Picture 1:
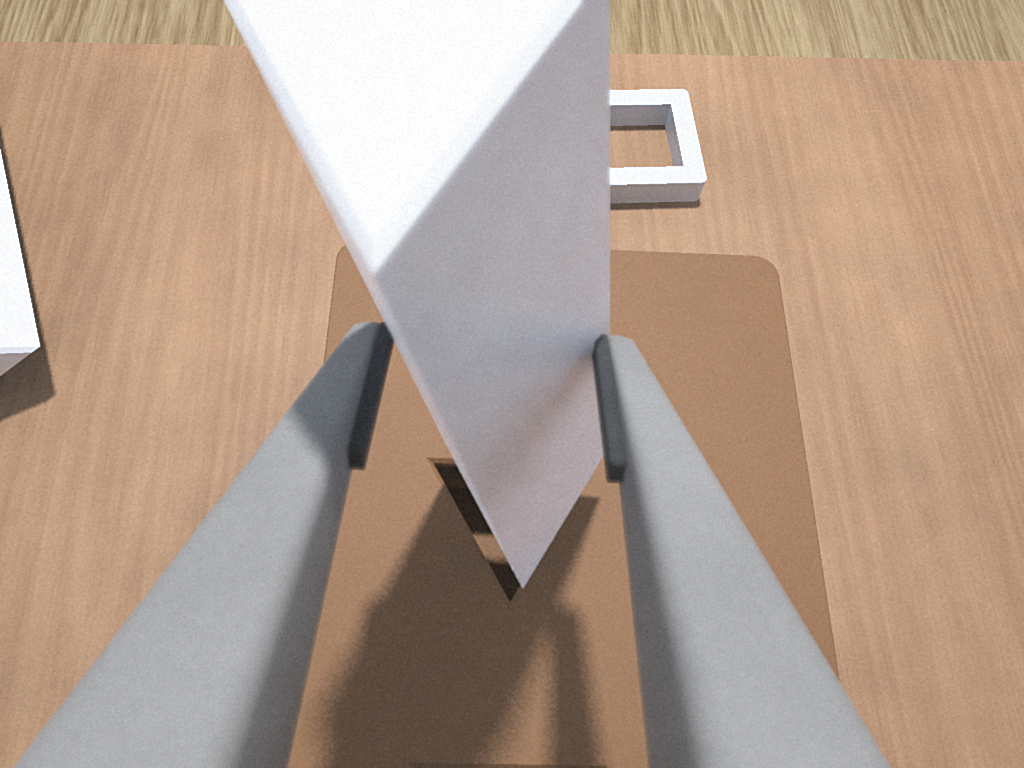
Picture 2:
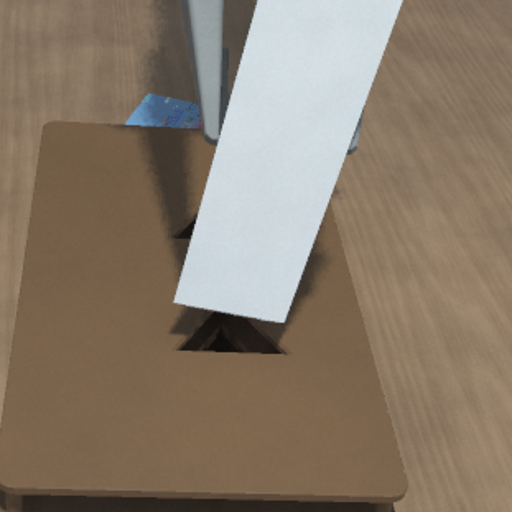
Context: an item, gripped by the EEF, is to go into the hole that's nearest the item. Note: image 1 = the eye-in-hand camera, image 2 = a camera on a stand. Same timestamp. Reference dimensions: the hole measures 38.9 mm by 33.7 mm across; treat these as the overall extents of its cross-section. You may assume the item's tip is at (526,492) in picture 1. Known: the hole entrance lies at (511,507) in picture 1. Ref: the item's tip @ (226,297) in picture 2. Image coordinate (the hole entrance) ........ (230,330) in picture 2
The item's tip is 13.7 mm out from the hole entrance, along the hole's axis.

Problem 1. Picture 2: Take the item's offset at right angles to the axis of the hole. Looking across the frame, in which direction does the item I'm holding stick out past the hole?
To the left.
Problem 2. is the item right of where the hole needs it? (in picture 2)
no
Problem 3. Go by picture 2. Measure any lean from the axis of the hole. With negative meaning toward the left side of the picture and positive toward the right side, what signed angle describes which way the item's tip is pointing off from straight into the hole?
-9°
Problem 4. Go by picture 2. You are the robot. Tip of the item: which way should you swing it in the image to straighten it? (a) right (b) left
a
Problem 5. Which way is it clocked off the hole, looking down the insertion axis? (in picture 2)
Clockwise
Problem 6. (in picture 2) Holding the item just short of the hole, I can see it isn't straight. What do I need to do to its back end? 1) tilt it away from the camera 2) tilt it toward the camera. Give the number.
2
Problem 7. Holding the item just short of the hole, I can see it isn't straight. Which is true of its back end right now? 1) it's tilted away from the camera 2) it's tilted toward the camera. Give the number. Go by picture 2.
1
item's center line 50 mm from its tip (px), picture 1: (500,406)
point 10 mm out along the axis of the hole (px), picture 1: (513,494)
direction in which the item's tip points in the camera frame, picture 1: [0.10, 0.41, 0.91]
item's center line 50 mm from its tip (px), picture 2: (268,166)
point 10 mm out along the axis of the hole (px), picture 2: (233,307)
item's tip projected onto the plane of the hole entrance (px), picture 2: (222,328)
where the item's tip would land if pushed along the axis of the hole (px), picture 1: (522,510)
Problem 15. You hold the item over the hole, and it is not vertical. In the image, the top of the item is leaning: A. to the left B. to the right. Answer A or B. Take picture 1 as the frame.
A
